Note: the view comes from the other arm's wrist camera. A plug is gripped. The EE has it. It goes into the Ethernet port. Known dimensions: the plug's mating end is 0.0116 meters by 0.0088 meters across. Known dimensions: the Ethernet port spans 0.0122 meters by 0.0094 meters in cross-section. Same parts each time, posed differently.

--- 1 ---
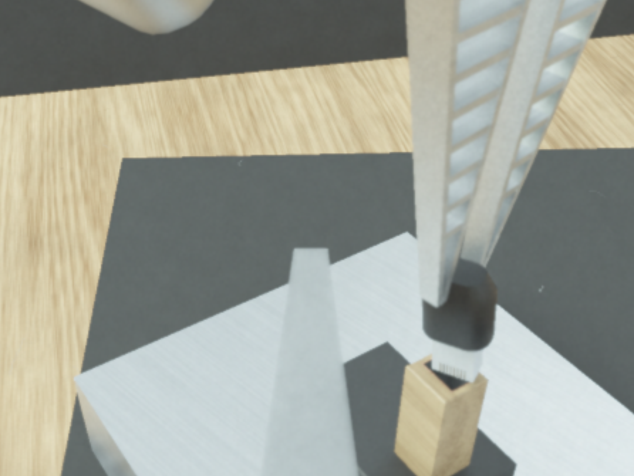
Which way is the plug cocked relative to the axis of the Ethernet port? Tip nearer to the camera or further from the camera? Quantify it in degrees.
Further, 6 degrees

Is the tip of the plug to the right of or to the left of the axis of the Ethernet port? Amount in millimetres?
Right, 2 mm

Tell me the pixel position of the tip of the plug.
[457, 367]

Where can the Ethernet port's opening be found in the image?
[447, 372]

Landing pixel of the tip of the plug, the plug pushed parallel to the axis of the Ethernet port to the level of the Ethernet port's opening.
[455, 375]

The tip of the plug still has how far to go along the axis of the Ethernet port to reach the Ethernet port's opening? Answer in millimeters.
3 mm

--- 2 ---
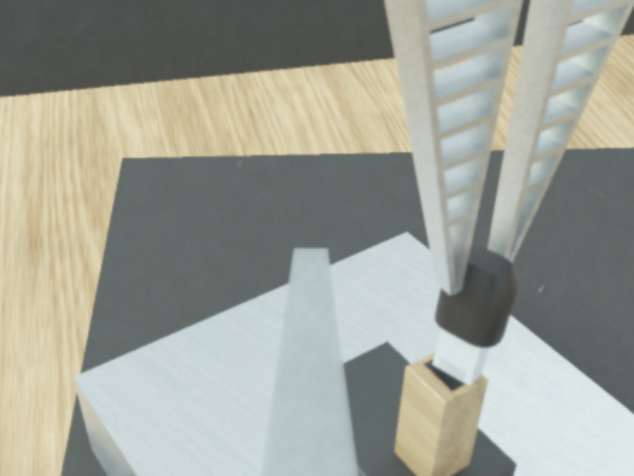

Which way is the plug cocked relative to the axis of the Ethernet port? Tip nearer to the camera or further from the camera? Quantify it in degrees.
Nearer, 3 degrees

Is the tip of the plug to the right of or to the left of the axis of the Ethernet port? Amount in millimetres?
Right, 3 mm

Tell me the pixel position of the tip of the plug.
[457, 369]

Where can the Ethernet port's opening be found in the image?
[447, 372]

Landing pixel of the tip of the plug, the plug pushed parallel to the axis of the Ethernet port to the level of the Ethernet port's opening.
[455, 379]

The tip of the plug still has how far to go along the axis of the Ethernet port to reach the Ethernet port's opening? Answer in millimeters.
4 mm

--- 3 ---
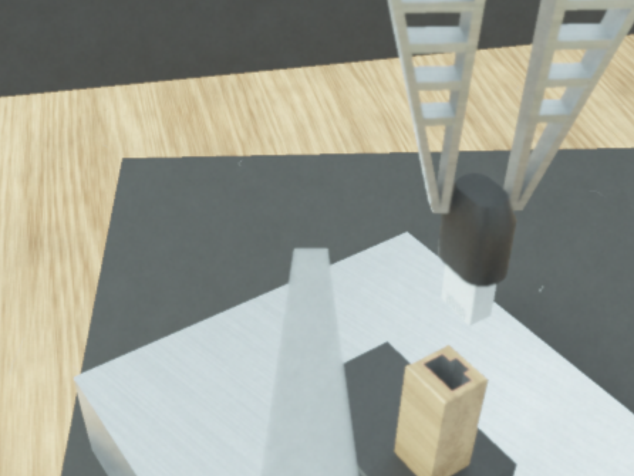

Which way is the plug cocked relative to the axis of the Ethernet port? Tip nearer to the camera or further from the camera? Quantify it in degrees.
Further, 3 degrees

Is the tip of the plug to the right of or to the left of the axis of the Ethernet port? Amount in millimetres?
Right, 2 mm

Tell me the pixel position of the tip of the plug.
[465, 307]

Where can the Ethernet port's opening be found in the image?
[447, 372]

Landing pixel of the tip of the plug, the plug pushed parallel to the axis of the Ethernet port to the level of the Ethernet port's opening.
[452, 376]

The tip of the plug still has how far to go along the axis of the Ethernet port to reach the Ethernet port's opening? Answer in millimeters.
26 mm

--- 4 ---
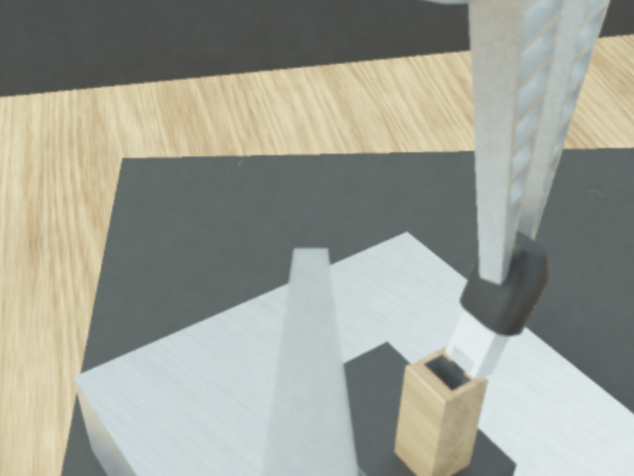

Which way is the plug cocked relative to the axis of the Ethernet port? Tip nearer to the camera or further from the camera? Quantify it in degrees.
Nearer, 16 degrees

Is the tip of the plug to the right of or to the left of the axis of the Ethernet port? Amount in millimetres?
Right, 5 mm

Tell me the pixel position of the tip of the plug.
[467, 364]

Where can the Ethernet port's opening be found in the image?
[447, 372]

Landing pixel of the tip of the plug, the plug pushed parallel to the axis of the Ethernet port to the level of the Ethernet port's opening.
[463, 387]

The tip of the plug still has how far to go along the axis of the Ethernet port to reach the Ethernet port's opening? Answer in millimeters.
9 mm

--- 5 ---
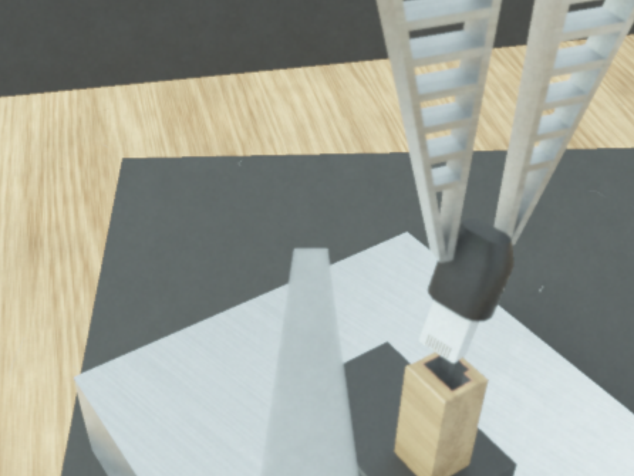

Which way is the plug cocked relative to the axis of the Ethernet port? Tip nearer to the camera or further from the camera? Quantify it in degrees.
Nearer, 12 degrees

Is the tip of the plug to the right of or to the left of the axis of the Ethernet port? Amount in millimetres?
Left, 2 mm

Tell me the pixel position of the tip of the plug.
[442, 348]

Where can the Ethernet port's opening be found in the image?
[447, 372]

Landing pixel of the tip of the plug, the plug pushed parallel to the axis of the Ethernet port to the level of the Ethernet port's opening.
[439, 364]

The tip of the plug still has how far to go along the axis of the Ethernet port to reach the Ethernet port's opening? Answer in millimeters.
6 mm

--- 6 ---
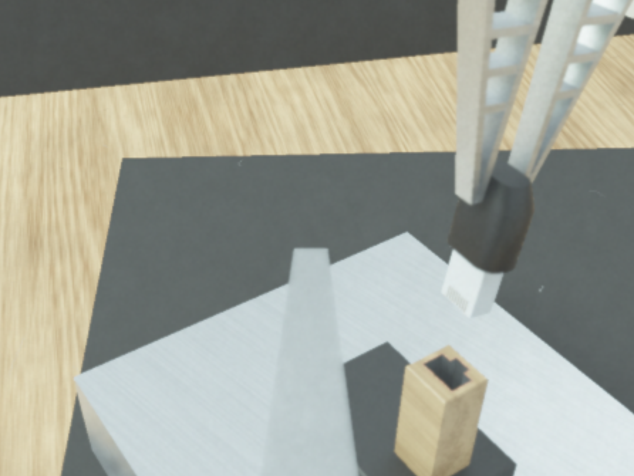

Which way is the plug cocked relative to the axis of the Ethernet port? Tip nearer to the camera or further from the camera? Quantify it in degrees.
Nearer, 7 degrees

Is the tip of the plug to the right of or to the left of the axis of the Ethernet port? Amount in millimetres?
Right, 1 mm

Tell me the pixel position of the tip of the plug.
[465, 303]

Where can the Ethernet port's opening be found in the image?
[447, 372]

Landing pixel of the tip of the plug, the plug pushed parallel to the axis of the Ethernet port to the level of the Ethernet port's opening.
[451, 376]

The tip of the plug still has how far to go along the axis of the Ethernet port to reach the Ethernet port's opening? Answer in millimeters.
27 mm

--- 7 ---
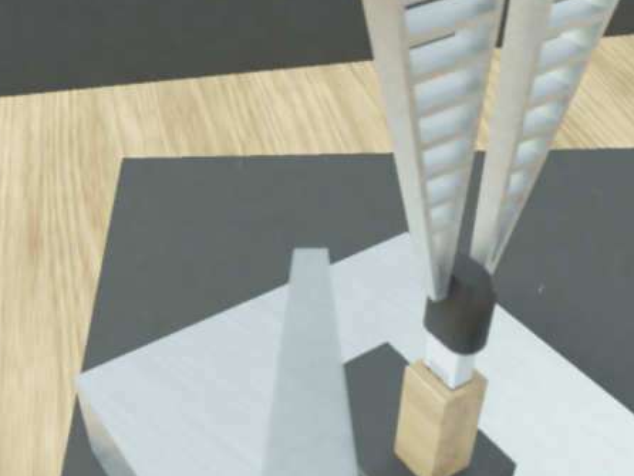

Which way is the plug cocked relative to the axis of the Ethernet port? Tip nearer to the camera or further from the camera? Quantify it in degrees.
0 degrees

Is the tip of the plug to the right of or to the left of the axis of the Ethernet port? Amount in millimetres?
0 mm

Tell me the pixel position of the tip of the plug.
[447, 371]

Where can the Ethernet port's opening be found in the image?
[447, 372]

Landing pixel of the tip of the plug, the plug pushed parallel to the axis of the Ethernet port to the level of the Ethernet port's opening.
[447, 372]

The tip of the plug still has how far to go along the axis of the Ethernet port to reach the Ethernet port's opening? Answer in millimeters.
0 mm
